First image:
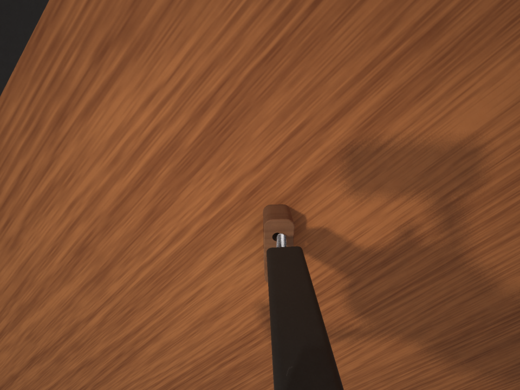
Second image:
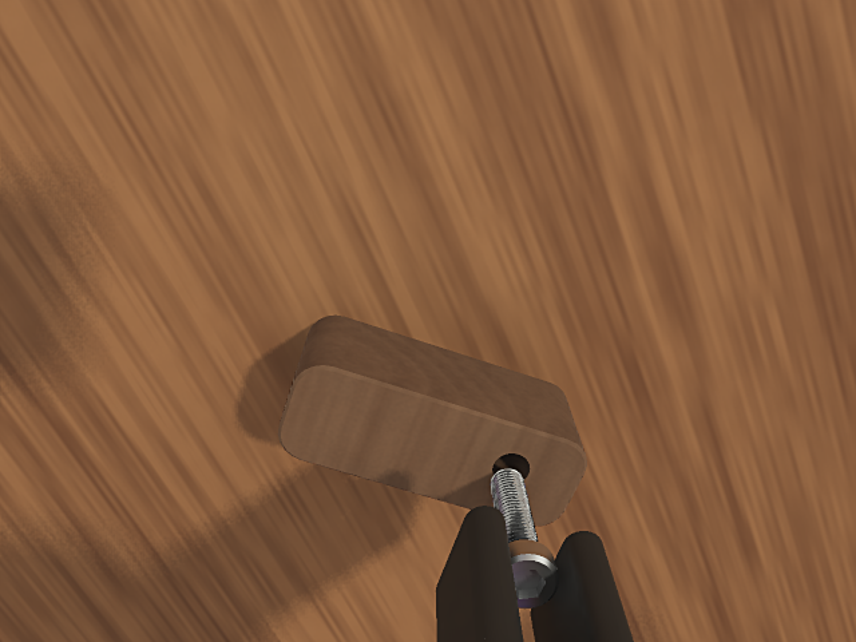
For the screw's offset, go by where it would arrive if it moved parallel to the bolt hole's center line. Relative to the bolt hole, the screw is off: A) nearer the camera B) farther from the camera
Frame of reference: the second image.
B
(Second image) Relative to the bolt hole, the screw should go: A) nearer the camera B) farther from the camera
A
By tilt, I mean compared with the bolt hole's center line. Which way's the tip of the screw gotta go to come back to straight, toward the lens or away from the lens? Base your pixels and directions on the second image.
Toward
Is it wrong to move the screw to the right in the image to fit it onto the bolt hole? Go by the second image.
No
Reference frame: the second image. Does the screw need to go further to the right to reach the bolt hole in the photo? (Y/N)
Y
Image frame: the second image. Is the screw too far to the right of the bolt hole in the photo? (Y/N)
N
